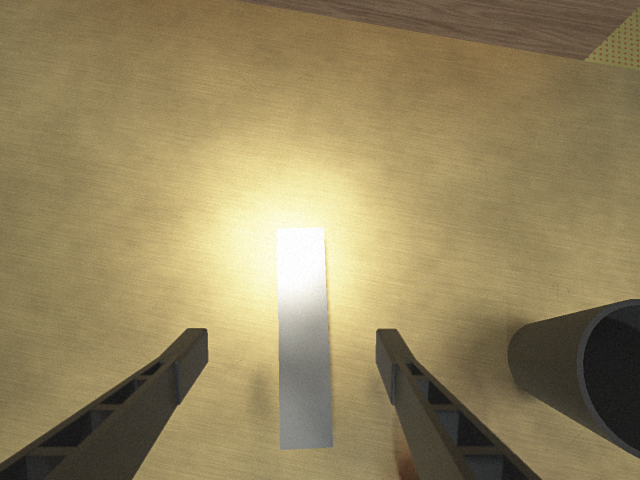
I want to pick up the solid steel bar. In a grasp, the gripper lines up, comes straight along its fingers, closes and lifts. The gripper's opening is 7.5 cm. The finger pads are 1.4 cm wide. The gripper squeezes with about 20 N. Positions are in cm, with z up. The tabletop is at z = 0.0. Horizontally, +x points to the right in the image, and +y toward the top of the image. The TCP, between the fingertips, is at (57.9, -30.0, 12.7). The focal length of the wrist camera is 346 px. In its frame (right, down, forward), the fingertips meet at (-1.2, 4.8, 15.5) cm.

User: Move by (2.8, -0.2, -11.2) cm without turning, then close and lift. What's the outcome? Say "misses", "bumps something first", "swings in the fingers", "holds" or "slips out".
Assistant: bumps something first

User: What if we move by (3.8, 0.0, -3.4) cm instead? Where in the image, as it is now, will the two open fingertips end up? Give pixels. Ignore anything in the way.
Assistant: (296, 341) and (433, 341)

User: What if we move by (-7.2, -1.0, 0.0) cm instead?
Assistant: (40, 369) and (212, 369)

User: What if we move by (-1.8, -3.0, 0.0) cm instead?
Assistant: (161, 418) and (336, 418)

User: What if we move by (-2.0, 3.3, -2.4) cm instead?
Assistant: (189, 278) and (328, 278)

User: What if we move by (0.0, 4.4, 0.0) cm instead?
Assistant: (215, 248) and (372, 249)

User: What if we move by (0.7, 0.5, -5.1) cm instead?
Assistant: (246, 330) and (372, 330)

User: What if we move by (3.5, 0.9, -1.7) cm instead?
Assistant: (290, 324) and (438, 325)

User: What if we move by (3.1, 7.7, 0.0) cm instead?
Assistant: (283, 185) and (432, 186)
